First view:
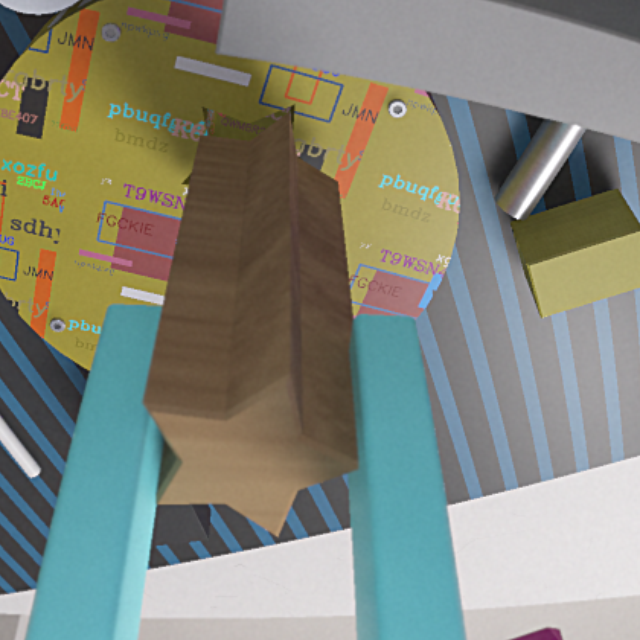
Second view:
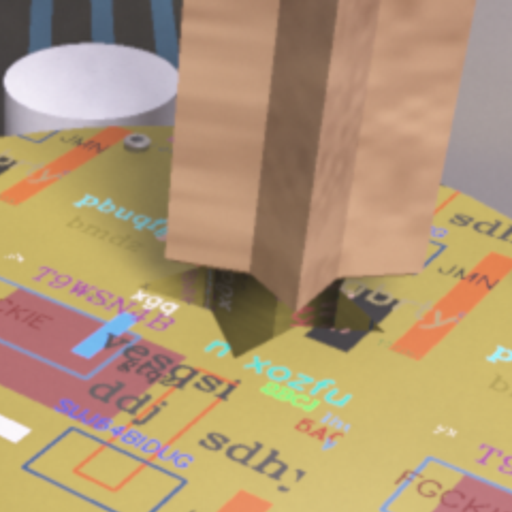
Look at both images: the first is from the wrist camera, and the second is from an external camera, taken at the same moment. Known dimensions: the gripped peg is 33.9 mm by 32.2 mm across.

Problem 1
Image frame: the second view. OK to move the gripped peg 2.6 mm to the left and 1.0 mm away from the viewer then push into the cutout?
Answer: No. Swing the gripped peg's back end 2° toward the viewer, pivoting on its tip. Roll it 14° clockwise, as seen from its back end. Then make that move, and push it straight in.
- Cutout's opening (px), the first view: (251, 161)
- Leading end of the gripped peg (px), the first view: (262, 176)
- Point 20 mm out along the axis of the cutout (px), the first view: (248, 202)
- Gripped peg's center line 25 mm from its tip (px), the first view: (259, 228)
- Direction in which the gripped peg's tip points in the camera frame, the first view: [0.04, -0.63, 0.78]
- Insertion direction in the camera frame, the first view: [0.04, -0.66, 0.75]
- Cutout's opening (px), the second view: (267, 287)
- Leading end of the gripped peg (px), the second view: (290, 250)
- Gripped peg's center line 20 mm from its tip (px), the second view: (309, 111)
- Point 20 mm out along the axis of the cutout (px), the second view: (282, 157)
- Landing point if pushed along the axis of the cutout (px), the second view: (285, 293)
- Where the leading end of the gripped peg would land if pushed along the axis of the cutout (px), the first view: (262, 163)
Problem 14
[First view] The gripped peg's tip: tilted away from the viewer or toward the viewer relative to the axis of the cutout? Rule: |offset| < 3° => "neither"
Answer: neither
